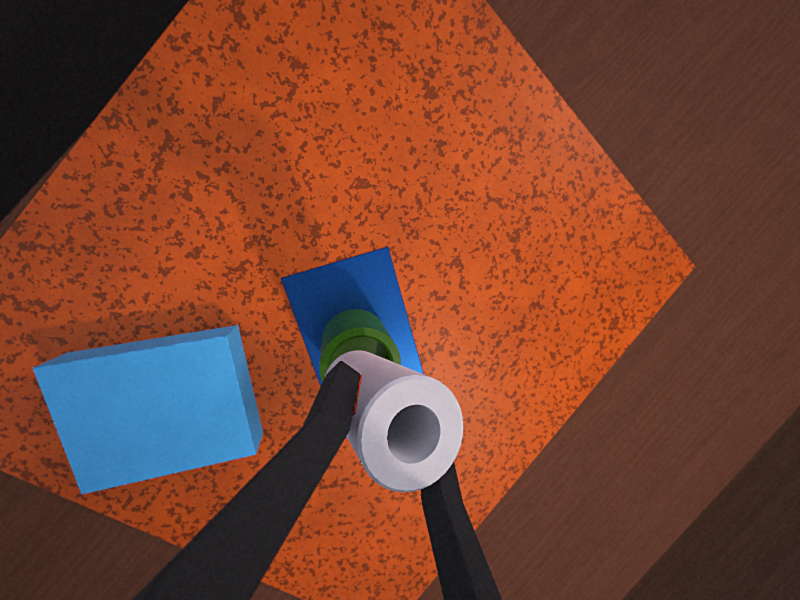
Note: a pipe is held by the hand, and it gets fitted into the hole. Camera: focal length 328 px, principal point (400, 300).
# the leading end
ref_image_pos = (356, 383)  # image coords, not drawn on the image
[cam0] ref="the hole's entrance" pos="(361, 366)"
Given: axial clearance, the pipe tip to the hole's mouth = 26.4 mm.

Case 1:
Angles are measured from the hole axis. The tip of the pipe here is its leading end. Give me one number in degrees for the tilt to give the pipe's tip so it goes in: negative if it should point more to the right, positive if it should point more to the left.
-11°
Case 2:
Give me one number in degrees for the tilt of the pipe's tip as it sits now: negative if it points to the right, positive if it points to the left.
+11°
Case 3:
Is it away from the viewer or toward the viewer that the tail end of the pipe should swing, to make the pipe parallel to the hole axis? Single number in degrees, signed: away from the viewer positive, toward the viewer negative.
+12
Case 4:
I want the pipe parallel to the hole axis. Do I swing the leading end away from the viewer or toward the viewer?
toward
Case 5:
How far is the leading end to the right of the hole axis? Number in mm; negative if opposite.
-5
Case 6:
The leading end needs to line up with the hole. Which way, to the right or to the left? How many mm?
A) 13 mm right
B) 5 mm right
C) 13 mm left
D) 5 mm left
B
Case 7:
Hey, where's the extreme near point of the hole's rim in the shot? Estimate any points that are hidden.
(355, 338)
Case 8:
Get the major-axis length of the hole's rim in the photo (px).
61 px
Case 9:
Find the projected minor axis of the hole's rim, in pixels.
56 px
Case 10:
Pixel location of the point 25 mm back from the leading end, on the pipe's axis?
(367, 392)
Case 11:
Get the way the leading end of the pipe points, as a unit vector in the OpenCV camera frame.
[-0.34, 0.05, 0.94]
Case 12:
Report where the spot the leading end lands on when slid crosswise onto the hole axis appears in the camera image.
(365, 384)
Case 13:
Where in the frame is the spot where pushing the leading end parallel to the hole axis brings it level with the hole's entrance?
(353, 366)
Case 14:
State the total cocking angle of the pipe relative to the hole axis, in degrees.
16°
